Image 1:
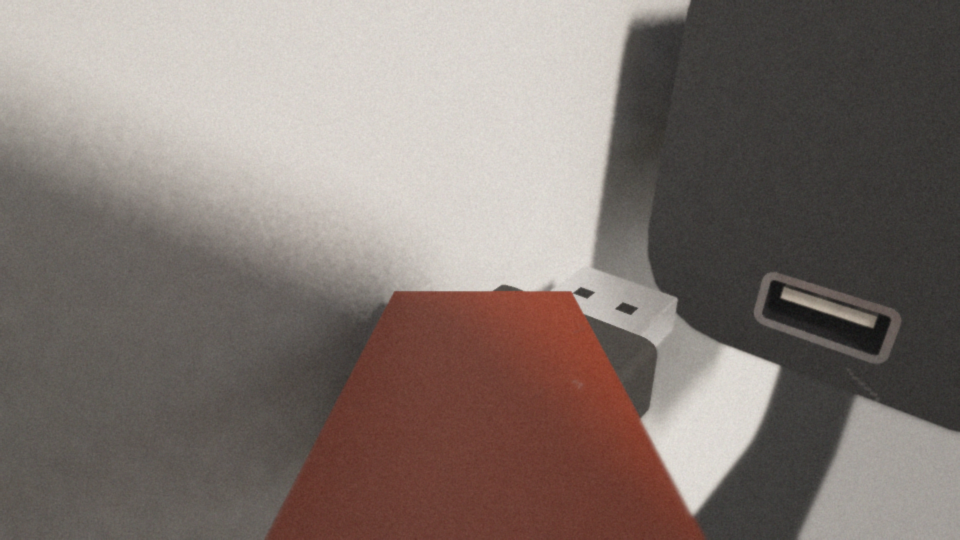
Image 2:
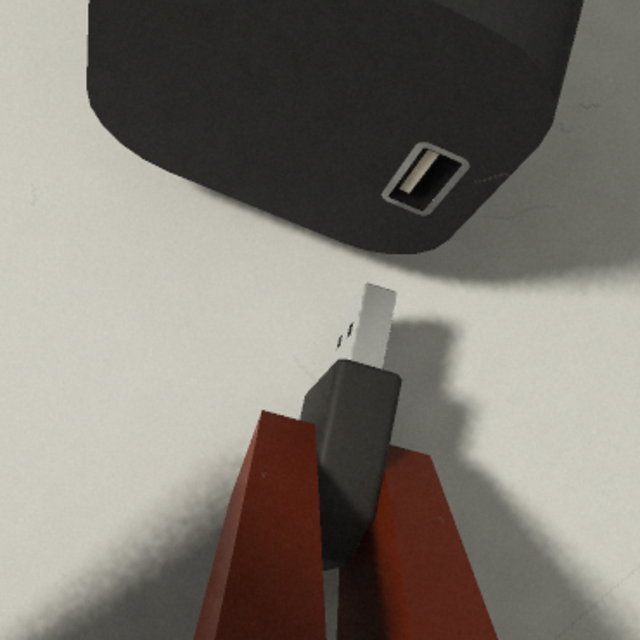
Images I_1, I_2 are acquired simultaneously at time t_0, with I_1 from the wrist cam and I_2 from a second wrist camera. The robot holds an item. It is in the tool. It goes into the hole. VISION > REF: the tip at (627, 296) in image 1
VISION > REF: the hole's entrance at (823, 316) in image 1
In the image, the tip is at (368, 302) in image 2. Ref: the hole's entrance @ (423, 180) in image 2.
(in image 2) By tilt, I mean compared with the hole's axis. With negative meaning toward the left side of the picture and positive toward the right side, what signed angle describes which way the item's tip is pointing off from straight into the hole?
-4°

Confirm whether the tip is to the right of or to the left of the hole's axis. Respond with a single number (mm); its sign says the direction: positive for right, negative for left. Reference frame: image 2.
-2.3

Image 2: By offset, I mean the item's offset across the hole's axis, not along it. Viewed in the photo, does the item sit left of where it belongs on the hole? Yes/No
Yes

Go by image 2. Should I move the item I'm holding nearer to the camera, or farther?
I should move it nearer.

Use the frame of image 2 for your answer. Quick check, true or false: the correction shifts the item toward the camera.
True

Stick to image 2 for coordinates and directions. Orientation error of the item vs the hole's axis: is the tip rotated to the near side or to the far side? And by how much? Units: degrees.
near side, 1°
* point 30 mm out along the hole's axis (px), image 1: (723, 455)
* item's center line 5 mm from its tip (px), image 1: (606, 315)
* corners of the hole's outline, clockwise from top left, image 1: (771, 278), (892, 317), (878, 357), (760, 316)
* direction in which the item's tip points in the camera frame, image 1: [0.62, -0.39, 0.68]
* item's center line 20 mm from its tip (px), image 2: (339, 441)
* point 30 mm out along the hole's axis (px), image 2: (356, 413)
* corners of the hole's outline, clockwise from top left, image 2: (424, 146), (463, 163), (422, 211), (387, 196)
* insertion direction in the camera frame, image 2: [0.27, -0.93, 0.25]
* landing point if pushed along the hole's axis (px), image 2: (383, 251)
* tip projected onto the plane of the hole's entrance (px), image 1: (657, 274)
